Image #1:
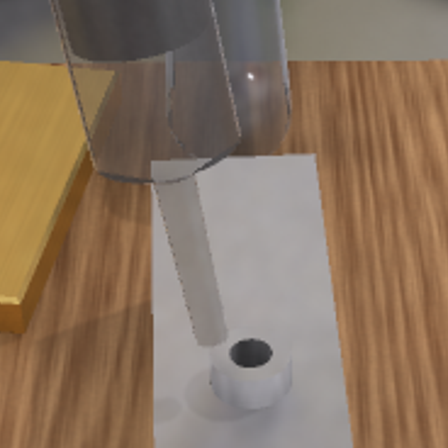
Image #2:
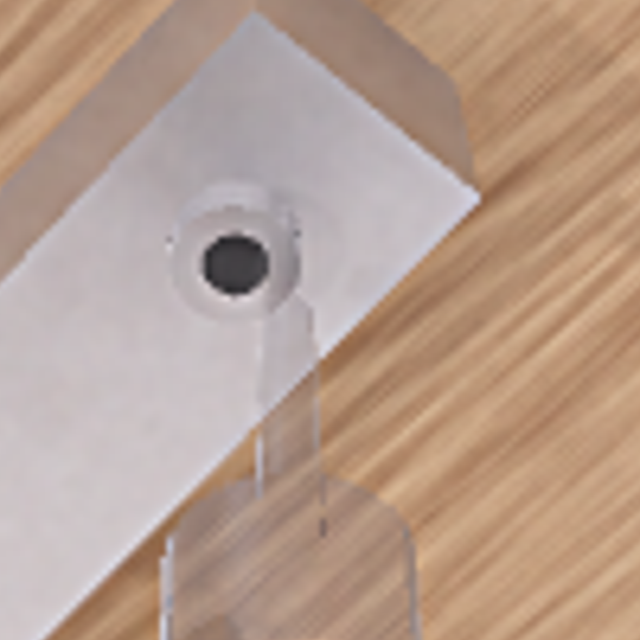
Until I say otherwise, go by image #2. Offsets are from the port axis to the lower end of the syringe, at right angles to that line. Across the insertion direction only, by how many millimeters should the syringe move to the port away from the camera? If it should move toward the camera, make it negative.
-2 mm
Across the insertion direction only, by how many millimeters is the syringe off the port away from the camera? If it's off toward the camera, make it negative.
+2 mm
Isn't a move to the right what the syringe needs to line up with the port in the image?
No
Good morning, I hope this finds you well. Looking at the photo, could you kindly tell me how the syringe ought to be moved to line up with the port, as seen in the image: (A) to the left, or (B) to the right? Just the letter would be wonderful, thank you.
A
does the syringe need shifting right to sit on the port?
no
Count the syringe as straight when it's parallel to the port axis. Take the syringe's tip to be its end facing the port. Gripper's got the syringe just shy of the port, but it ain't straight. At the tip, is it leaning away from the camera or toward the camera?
Toward
